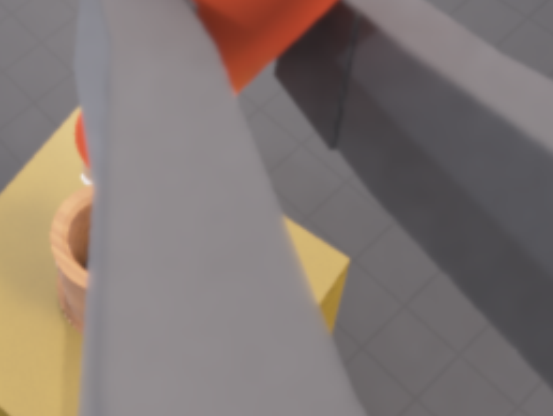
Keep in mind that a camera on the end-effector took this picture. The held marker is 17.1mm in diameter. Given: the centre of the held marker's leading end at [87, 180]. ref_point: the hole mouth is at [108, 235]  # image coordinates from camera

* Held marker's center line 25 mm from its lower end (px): [109, 151]
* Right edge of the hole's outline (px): [148, 227]
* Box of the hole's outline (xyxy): [67, 196, 149, 275]
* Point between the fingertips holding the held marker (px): [216, 13]
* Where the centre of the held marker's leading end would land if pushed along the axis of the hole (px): [101, 246]
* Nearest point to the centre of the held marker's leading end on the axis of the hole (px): [95, 167]
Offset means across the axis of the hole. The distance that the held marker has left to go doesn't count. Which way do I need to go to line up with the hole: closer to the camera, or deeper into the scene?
Deeper into the scene.
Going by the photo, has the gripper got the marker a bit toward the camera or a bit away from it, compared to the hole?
A bit toward the camera, 2.6 mm.
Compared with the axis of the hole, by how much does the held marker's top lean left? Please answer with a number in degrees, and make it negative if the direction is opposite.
-12
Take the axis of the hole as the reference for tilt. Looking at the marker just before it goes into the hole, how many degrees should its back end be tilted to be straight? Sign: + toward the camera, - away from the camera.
-17°
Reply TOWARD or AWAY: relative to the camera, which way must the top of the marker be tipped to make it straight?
AWAY
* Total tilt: 21 deg
